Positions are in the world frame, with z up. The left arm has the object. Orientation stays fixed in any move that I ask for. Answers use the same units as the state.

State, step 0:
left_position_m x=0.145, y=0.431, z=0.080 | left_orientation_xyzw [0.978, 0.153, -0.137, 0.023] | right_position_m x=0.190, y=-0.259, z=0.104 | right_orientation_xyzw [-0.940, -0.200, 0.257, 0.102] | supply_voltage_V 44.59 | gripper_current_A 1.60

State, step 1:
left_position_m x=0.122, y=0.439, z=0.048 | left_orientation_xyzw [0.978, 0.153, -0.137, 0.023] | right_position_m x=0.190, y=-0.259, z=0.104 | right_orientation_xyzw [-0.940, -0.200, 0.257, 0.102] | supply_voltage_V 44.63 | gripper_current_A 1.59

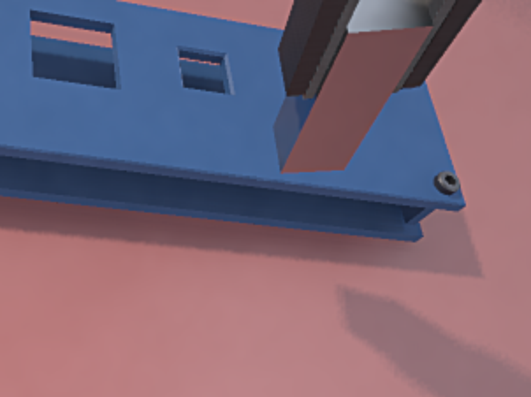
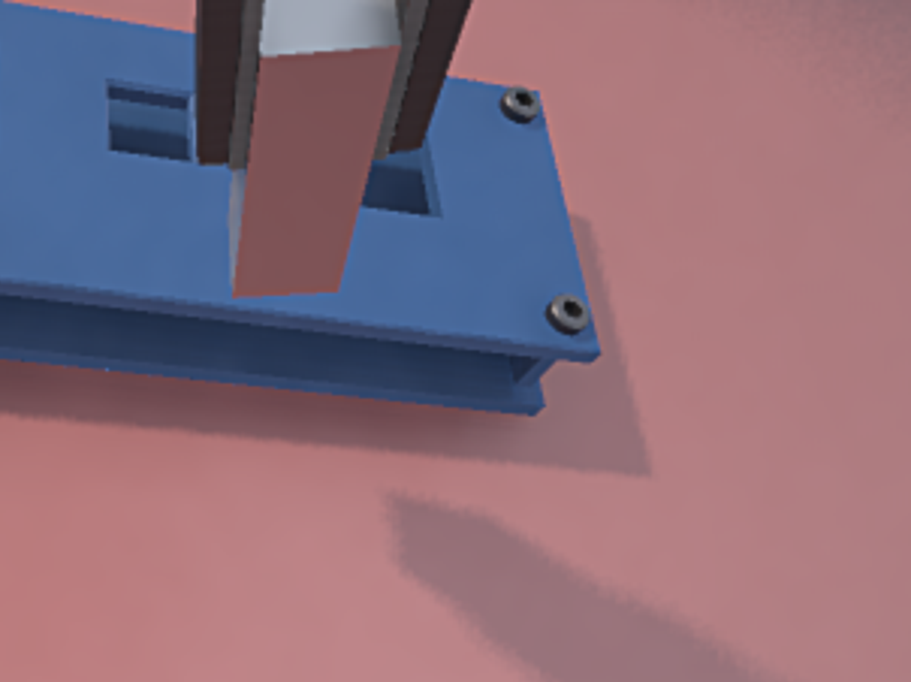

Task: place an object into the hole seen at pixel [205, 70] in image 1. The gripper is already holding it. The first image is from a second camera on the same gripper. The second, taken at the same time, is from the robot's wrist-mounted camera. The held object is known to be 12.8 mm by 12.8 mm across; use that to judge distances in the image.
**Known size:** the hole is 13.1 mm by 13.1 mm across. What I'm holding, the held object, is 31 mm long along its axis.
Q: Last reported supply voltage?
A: 44.63 V
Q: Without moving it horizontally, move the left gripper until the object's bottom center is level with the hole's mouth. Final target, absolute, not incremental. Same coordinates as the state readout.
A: x=0.122, y=0.439, z=0.033
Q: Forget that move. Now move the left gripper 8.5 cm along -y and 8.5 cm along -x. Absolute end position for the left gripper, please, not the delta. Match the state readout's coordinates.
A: x=0.037, y=0.354, z=0.048
